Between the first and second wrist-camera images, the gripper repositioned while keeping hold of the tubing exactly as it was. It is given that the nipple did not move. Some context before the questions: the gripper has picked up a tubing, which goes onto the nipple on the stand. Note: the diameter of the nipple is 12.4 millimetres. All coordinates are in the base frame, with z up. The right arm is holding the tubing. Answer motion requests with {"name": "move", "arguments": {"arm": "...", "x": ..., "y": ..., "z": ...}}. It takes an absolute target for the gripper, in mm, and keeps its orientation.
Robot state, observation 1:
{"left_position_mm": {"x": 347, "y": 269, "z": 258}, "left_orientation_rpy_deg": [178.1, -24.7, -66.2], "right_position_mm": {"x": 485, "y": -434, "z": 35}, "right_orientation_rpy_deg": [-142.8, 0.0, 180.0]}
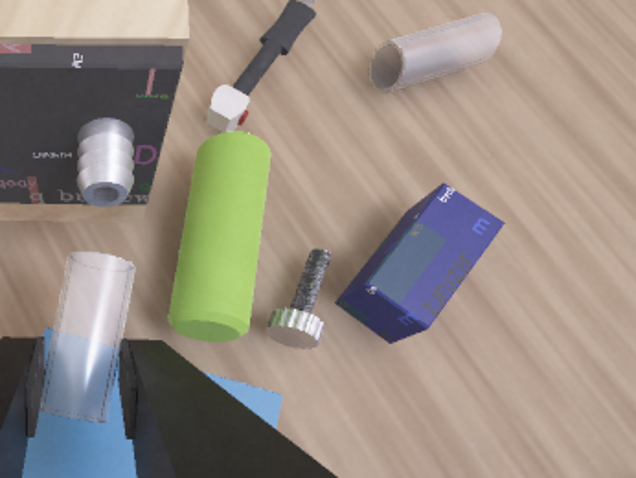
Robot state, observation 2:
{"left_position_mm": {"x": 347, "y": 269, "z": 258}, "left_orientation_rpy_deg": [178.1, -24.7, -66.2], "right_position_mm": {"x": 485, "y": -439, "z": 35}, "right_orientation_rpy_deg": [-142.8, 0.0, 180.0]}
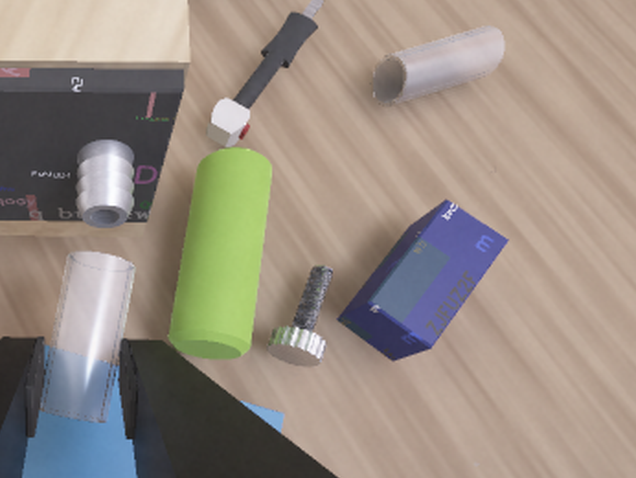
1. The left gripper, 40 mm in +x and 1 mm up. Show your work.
Now at {"x": 347, "y": 269, "z": 258}
Move by {"x": 40, "y": 0, "z": 1}
x: 347 + 40 = 387
y: 269 + 0 = 269
z: 258 + 1 = 259
Answer: {"name": "move", "arguments": {"arm": "left", "x": 387, "y": 269, "z": 259}}
